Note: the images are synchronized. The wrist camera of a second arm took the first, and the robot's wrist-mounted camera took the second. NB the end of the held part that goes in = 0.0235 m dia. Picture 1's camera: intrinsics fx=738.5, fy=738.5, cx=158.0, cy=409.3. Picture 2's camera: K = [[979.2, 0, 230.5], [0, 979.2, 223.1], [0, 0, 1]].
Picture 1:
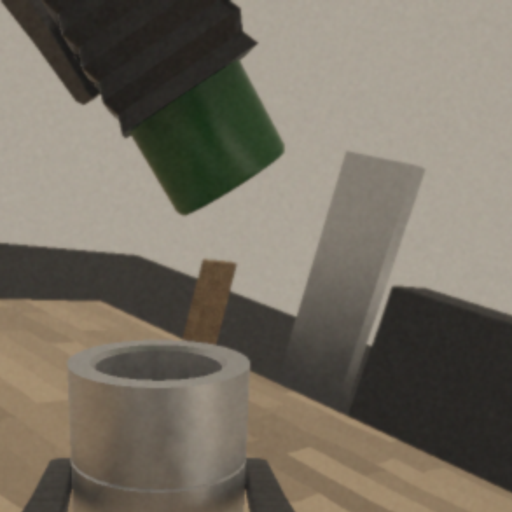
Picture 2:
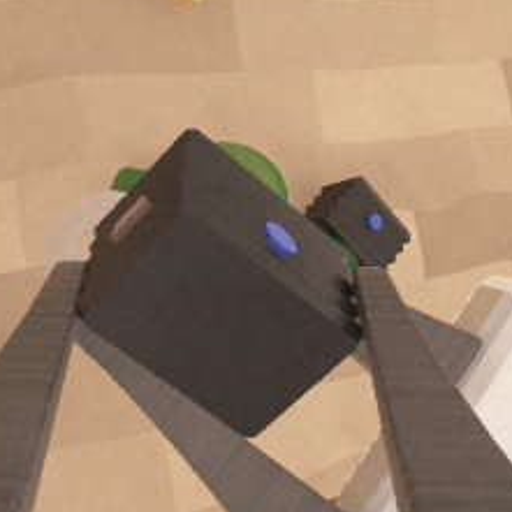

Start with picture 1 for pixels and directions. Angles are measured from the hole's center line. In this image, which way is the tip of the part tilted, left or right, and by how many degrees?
Right, 32 degrees
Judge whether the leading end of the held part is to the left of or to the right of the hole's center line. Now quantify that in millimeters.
13.6 mm right
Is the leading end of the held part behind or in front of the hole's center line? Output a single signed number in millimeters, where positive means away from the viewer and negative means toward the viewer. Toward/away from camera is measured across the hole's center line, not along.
10.0
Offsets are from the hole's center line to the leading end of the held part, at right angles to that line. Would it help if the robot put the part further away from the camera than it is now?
No
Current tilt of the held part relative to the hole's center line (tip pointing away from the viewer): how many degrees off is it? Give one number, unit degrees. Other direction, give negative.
3
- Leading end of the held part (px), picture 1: x=232, y=183
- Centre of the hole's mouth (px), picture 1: x=158, y=361
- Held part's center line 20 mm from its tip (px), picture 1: x=177, y=86
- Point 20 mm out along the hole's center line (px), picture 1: x=158, y=255
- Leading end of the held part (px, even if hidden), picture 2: x=223, y=198
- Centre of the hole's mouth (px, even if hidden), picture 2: x=166, y=274
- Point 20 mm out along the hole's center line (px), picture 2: x=195, y=283
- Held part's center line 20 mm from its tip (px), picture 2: x=222, y=251
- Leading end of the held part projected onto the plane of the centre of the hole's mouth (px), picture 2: x=172, y=196
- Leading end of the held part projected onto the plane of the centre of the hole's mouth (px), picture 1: x=227, y=349
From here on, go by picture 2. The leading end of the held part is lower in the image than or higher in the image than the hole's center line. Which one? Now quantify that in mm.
16.8 mm higher
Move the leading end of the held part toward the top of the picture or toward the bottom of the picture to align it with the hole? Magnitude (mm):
16.8 mm down
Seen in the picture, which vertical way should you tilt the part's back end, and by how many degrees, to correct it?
Up, 28°
